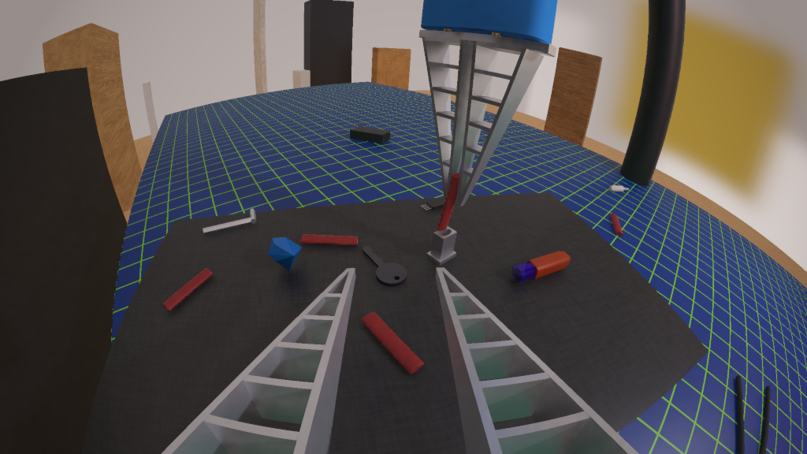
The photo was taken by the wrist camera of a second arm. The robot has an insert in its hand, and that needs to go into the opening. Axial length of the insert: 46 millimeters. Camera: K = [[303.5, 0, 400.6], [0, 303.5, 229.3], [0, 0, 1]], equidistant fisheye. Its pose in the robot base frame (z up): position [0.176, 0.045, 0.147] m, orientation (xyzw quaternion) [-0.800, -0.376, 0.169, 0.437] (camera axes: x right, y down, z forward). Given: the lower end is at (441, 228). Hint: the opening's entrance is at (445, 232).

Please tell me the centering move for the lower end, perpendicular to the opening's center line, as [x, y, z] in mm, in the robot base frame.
[4.7, -1.1, 0.0]
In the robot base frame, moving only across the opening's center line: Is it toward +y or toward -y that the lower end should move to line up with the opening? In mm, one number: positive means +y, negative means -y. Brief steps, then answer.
Move to the right ≈ 3.1 mm, along [0.80, 0.60, 0.00]
Move further from the camera ≈ -3.7 mm, along [-0.60, 0.80, 0.00]
y: 3.1 × 0.6 + -3.7 × 0.8 = -1.1 mm
So: -1.1
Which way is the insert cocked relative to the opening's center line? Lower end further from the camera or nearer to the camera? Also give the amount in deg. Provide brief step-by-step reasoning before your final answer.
Lower end at (441, 228)
30 mm back along its center line: (452, 194)
If it were straight, that would be at (447, 192)
The difference has a component of 0.9 px nearer to the camera
At about 0.64 px/mm, that's 0.9 / 0.64 = 1.4 mm
Its top leans asin(1.4 / 30) = 3° that way, so its lower end points further from the camera
So: 3° further
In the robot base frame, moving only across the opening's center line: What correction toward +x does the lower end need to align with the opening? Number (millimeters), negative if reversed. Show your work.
Move to the right ≈ 3.1 mm, along [0.80, 0.60, 0.00]
Move further from the camera ≈ -3.7 mm, along [-0.60, 0.80, 0.00]
x: 3.1 × 0.8 + -3.7 × -0.6 = 4.7 mm
So: 4.7
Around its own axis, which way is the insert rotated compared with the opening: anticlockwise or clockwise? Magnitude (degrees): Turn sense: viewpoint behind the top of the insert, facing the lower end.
Can't tell exactly from this view: probably between 15° clockwise and 16° anticlockwise. I'd look again from closer, or from another side.
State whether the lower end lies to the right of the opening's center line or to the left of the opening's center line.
left
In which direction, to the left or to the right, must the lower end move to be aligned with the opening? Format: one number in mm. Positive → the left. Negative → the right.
-3.1
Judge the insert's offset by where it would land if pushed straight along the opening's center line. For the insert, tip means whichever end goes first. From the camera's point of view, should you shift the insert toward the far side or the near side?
The near side
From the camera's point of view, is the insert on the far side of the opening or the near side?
The far side
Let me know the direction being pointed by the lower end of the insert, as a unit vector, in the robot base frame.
[-0.13, -0.03, -0.99]
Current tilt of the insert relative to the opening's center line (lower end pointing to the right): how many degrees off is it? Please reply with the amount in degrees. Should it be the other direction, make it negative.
-7
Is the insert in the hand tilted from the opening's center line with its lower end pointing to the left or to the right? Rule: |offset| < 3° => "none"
left
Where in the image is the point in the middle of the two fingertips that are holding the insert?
(453, 201)
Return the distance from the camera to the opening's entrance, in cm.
22.4 cm
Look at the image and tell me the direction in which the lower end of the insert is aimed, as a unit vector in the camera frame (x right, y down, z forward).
[-0.17, 0.77, 0.61]
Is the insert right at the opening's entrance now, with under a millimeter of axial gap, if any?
yes
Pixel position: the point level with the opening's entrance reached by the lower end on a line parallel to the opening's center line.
(441, 228)
